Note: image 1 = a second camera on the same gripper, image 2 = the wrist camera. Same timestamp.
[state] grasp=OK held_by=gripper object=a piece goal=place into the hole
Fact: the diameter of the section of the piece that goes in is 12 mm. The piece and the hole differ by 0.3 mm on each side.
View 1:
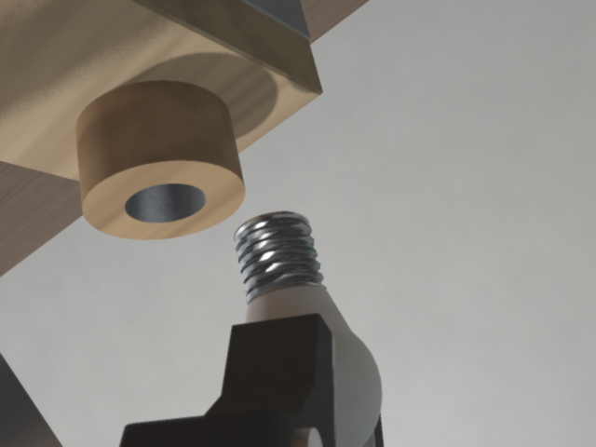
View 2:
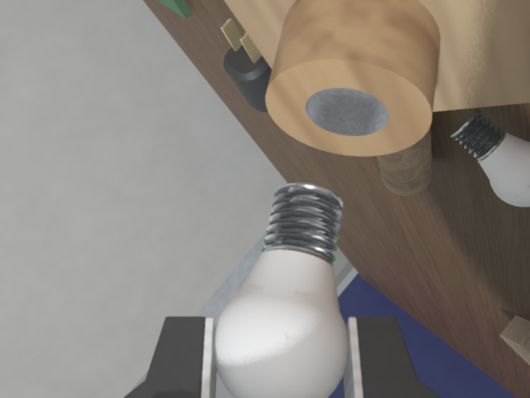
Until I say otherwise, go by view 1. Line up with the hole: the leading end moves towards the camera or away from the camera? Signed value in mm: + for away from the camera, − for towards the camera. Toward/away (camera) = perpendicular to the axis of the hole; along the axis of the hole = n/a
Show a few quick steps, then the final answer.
View 1: leading end at (271,228), hole at (166,204)
View 2: leading end at (309,197), hole at (346,113)
Let g be the gap along the axis, d the offset away from view 1's camera, and s the offset to the right in view 1
s ≈ 15.1 mm
In view 1 it looks 5.8 mm out along the axis: 0.88 g + 0.47 d - 0.04 s = 5.8
In view 2 it looks -3.5 mm across the axis (right is positive): -0.95 d - 0.32 s = -3.5
Solving: g = 8.0 mm, d = -1.4 mm
So: 1.4
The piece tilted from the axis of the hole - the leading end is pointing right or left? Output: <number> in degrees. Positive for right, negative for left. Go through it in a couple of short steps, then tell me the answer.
Leading end at (271,228)
10 mm back along its center line: (284,289)
If it were straight, that would be at (284,289)
The difference has a component of 0.0 px left
At about 6.89 px/mm, that's 0.0 / 6.89 = 0.0 mm
Its rear end leans asin(0.0 / 10) = 0° that way
So: 0
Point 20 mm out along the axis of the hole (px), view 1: (184,326)
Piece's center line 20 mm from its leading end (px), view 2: (286,313)
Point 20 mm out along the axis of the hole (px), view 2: (324,234)
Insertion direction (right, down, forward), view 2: [0.21, -0.89, 0.41]
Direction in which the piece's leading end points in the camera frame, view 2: [0.21, -0.89, 0.41]
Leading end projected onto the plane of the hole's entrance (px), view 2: (317,157)
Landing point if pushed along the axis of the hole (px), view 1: (261,183)
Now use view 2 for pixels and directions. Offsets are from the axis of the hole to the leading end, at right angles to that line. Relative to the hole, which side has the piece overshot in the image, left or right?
Left
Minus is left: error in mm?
-3.2 mm
